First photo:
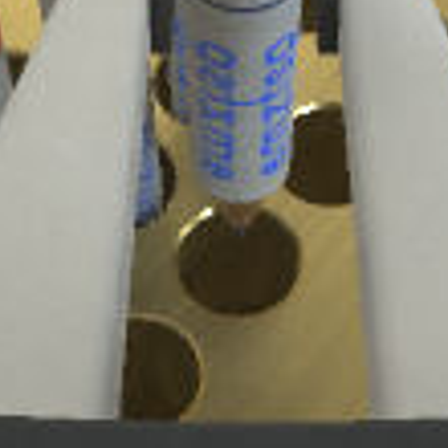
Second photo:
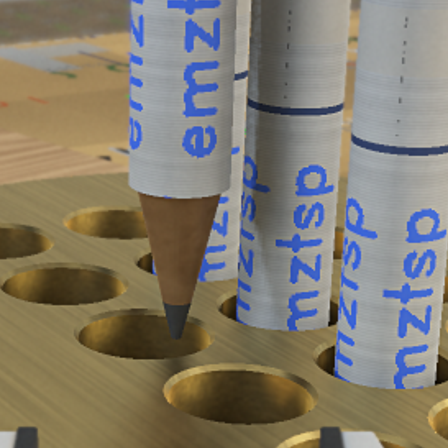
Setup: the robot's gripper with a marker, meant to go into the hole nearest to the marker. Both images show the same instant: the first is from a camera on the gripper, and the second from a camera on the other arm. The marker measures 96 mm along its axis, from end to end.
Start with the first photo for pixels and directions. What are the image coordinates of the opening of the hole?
(238, 260)
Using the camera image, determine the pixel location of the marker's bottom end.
(239, 232)
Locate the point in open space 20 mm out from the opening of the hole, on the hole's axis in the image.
(237, 188)
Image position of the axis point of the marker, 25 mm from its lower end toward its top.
(240, 138)
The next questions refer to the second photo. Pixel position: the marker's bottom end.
(176, 337)
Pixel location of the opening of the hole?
(144, 333)
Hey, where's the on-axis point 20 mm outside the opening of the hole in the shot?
(149, 179)
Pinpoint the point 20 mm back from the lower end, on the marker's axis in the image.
(179, 183)
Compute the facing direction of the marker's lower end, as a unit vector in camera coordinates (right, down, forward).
[-0.02, 0.94, 0.33]
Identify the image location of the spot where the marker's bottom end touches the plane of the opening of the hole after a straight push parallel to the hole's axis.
(176, 338)
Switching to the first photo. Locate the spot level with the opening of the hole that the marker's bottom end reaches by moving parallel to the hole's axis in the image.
(239, 232)
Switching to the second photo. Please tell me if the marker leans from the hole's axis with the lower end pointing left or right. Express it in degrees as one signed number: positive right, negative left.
0.7
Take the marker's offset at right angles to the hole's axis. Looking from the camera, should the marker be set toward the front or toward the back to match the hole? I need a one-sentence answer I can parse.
It should be set toward the back.
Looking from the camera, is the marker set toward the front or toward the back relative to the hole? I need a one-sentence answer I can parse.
It is set toward the front.
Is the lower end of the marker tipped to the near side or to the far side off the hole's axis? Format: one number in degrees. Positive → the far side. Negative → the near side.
0.3
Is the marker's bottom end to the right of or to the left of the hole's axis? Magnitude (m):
0.0040 m right
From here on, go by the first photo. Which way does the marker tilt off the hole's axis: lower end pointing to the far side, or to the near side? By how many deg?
0.6° to the far side
